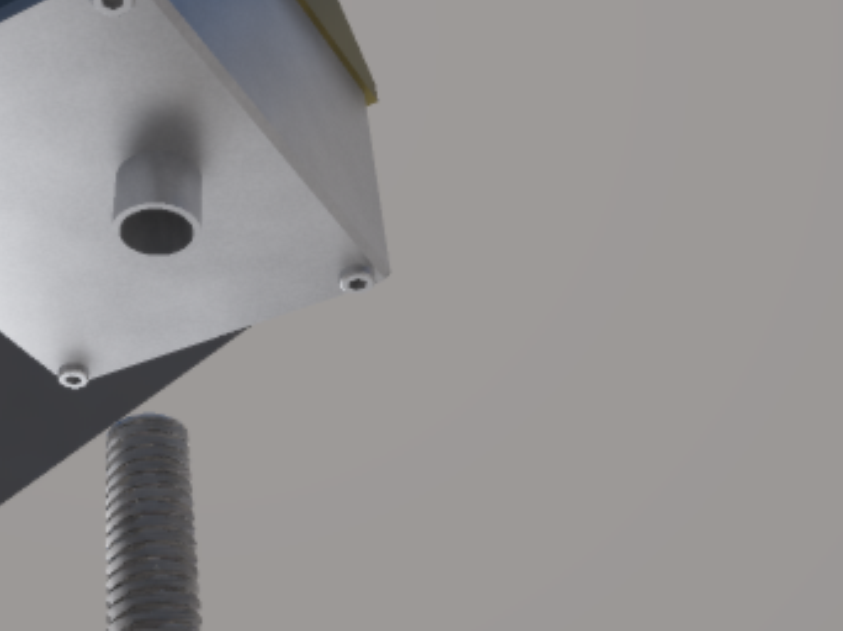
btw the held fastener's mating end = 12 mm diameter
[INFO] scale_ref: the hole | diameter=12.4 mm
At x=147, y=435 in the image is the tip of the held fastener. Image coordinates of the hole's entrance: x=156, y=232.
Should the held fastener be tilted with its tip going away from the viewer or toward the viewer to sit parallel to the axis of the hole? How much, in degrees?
toward, 3.3 degrees
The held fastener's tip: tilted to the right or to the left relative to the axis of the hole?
left
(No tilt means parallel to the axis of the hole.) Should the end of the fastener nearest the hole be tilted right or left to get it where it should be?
right
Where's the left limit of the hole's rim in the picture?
x=119, y=230
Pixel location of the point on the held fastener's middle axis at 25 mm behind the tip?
x=153, y=617
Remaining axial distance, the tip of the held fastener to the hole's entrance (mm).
36 mm
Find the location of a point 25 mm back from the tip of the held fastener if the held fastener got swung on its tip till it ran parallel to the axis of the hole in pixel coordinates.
x=138, y=622
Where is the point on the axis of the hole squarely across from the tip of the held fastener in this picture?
x=146, y=435
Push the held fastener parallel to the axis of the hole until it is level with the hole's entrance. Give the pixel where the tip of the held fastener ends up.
x=156, y=232
